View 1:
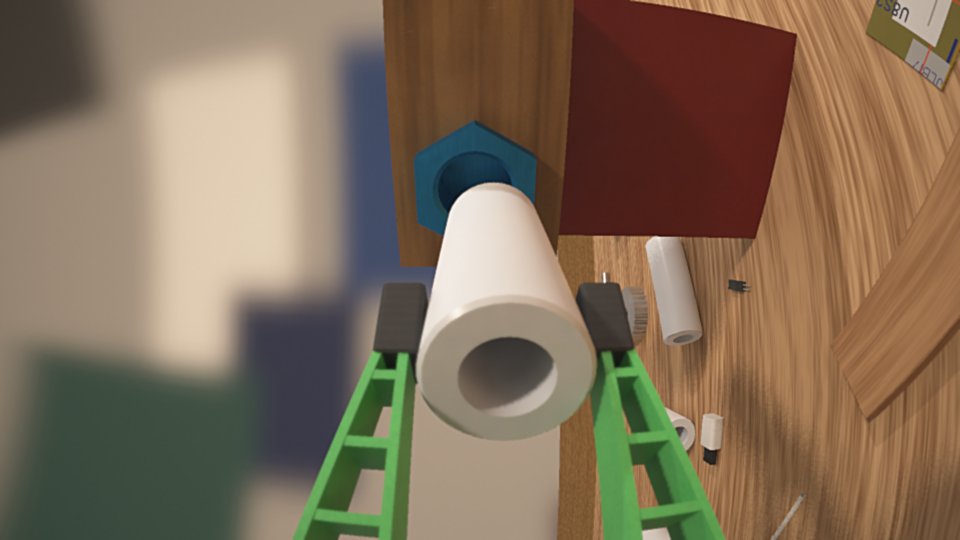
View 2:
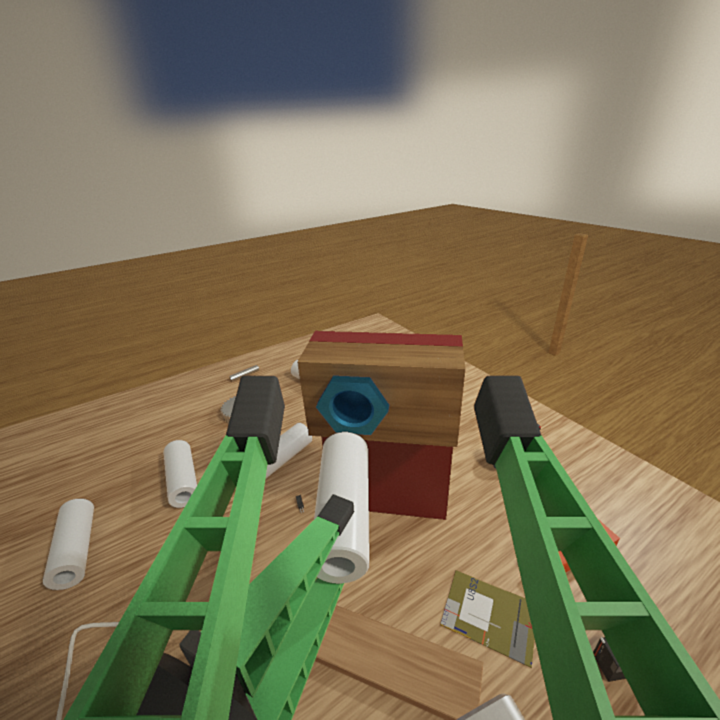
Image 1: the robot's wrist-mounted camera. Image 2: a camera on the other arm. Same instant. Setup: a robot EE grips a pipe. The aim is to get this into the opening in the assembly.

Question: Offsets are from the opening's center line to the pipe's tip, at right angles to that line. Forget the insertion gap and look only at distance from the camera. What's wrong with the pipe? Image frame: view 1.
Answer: Too close to the camera.
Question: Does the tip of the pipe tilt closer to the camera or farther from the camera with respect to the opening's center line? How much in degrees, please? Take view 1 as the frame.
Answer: 9.1° farther
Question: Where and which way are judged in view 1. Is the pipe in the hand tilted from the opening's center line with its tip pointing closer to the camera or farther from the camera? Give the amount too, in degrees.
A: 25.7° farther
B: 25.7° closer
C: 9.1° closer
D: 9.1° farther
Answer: D
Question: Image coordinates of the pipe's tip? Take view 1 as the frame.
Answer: (493, 227)
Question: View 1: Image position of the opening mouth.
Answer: (475, 191)
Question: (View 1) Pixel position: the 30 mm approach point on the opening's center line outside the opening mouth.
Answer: (474, 225)
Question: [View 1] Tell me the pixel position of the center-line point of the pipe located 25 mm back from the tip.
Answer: (495, 254)
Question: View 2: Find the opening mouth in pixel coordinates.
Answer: (351, 409)
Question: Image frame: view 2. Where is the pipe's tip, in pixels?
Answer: (345, 449)
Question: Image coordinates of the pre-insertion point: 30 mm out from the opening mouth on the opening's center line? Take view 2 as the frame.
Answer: (343, 436)
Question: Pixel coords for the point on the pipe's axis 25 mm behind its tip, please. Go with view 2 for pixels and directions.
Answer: (343, 478)
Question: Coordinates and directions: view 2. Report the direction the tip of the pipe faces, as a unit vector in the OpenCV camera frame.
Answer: [0.01, -0.50, 0.86]
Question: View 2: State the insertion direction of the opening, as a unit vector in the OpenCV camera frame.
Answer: [0.16, -0.50, 0.85]
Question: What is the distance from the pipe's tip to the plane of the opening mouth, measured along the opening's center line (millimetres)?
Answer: 35.9
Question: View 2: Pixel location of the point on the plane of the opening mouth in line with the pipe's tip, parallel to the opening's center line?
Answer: (354, 416)
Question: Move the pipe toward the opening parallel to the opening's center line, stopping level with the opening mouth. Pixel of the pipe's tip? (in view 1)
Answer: (490, 187)
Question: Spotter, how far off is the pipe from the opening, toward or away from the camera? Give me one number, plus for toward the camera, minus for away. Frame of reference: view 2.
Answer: -5.4 mm
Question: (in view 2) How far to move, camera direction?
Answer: 5.4 mm toward the camera.
